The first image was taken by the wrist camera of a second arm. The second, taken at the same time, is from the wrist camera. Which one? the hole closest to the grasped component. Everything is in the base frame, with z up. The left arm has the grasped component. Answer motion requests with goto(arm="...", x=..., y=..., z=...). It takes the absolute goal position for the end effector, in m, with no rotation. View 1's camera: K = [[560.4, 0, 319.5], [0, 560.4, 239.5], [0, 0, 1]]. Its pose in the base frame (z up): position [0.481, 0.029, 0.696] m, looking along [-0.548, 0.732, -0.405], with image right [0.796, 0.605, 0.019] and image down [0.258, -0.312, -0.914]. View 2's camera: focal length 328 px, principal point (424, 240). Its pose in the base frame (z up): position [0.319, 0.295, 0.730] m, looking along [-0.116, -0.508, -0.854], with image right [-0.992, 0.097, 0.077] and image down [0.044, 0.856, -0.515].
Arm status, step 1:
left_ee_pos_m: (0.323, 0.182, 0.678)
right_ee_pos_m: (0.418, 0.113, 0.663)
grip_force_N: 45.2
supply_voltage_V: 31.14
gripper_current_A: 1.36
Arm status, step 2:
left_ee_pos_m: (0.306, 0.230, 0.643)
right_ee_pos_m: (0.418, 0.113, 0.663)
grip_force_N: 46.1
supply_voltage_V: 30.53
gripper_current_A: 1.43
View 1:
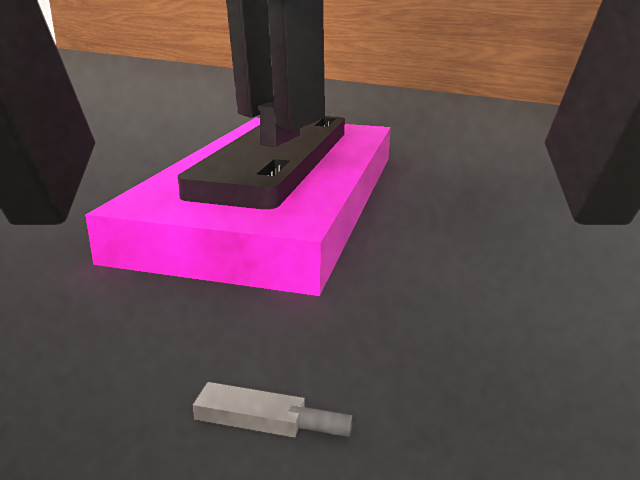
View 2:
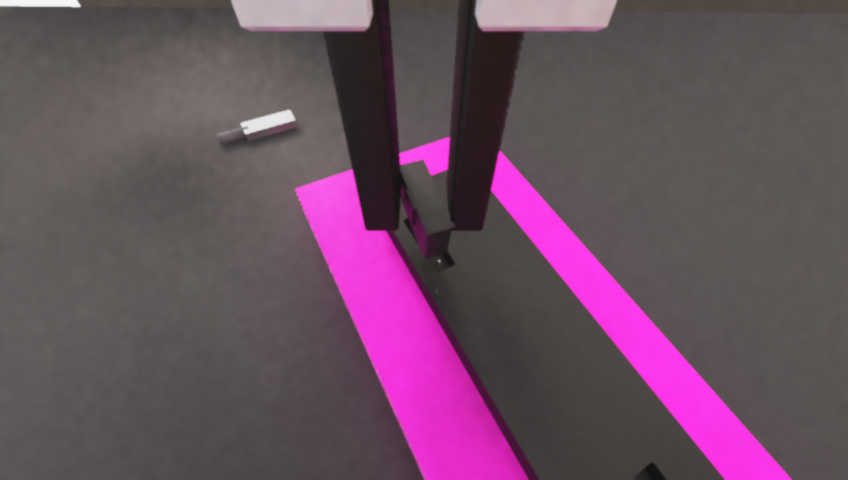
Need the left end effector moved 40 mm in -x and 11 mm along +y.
goto(arm="left", x=0.266, y=0.241, z=0.643)

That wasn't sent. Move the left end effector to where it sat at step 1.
goto(arm="left", x=0.323, y=0.182, z=0.678)

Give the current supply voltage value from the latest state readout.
30.53 V

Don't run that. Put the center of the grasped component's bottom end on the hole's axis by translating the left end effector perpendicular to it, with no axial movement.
goto(arm="left", x=0.303, y=0.229, z=0.643)
